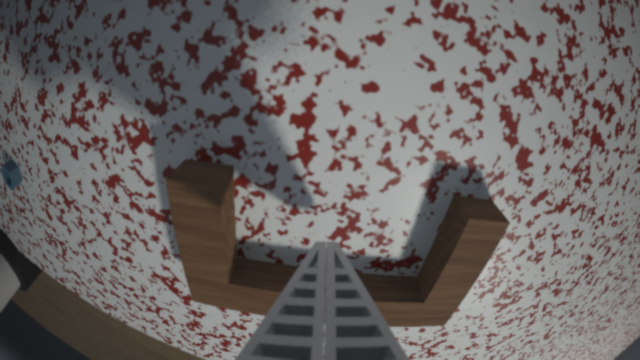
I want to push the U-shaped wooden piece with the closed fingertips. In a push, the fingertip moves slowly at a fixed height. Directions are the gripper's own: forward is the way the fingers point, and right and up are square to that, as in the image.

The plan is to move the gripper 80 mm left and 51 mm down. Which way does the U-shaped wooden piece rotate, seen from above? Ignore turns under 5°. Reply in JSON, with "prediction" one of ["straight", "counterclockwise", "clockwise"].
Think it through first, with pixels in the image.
The push goes from [326, 246] to [188, 300].
In the image, it goes mostly left.
The center of mass is at [331, 277]. Projected to the push's height, it's at [331, 284].
The push's line passes above the center of mass.
Pushing left, above the center of mass, turns it counterclockwise.
Answer: {"prediction": "counterclockwise"}
